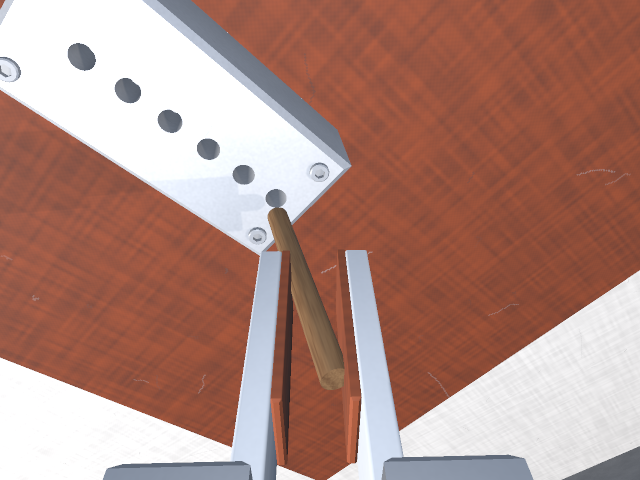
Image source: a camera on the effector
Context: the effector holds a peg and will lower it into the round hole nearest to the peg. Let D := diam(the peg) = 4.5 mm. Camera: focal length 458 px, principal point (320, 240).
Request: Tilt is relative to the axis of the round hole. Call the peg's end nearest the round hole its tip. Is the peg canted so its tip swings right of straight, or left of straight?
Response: Left

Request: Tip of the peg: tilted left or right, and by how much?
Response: Left by 8.3°

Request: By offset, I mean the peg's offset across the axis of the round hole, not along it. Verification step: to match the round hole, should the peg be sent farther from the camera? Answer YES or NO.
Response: NO

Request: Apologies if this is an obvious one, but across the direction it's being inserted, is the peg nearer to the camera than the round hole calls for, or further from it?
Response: further

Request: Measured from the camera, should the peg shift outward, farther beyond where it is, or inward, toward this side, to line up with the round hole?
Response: Inward
